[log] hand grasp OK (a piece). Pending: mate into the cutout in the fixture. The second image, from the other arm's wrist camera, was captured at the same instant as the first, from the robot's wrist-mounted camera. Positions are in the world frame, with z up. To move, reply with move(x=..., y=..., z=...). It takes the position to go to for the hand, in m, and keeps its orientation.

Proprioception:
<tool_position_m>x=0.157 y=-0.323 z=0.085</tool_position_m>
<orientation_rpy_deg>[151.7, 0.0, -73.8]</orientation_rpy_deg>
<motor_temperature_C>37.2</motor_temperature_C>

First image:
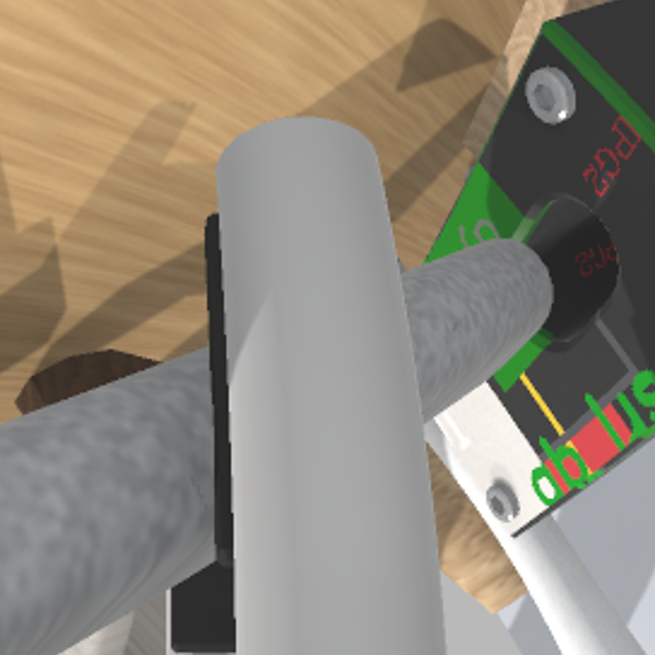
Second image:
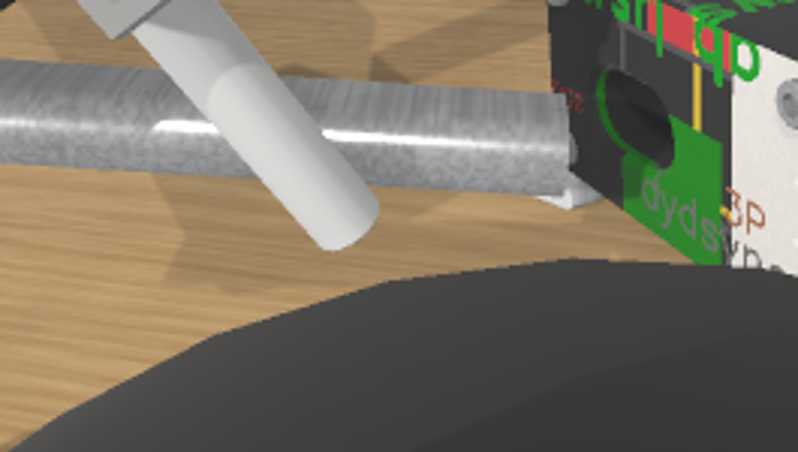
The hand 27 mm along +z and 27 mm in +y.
move(x=0.157, y=-0.296, z=0.112)
